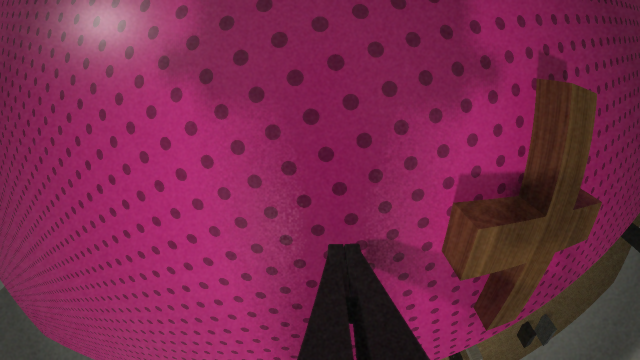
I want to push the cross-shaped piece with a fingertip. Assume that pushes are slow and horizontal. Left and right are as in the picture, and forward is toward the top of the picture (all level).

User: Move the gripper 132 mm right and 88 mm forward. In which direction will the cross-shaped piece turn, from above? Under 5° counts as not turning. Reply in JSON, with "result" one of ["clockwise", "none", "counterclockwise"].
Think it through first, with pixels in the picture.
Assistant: The push goes from [342, 257] to [590, 82].
In the picture, it goes mostly right.
The center of mass is at [538, 225]. Projected to the push's height, it's at [541, 228].
The push's line passes above the center of mass.
Pushing right, above the center of mass, turns it clockwise.
Answer: {"result": "clockwise"}

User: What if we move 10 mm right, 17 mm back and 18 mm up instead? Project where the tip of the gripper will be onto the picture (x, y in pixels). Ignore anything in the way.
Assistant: [369, 318]
